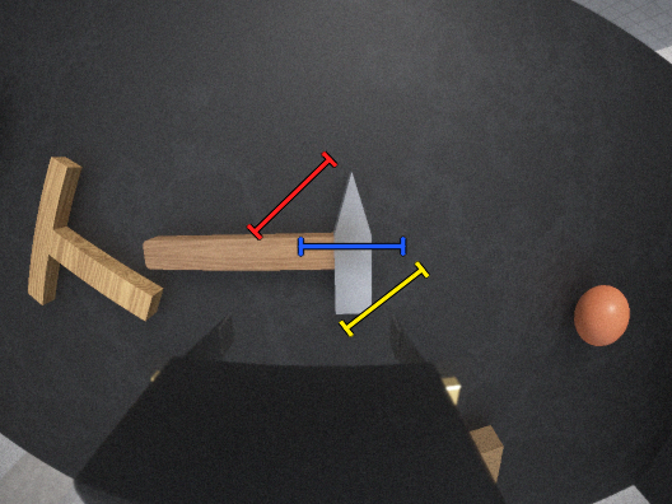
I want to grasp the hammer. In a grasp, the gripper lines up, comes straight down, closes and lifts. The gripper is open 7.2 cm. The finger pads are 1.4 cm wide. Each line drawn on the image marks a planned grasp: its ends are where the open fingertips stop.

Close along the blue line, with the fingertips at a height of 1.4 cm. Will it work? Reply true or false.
false
